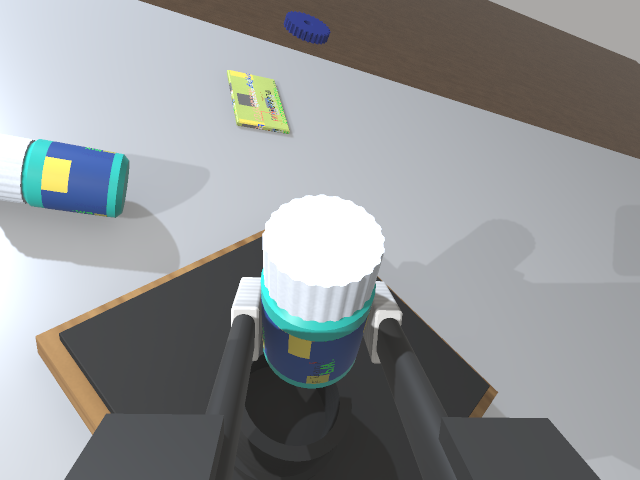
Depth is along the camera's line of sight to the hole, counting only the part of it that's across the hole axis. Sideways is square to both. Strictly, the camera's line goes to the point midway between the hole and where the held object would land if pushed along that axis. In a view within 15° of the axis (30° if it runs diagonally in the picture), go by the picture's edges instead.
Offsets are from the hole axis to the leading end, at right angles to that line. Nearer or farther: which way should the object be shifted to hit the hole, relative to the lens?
Nearer
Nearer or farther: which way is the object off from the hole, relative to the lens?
Farther
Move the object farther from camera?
No
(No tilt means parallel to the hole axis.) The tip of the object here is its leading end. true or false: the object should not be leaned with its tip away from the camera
true
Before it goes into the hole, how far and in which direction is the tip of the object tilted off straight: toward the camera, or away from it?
11° away from the camera
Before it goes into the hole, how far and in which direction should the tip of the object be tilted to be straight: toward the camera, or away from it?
11° toward the camera
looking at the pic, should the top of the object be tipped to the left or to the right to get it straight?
right
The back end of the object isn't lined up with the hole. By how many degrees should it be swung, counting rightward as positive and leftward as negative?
+12°
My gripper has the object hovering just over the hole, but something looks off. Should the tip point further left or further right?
Further left.
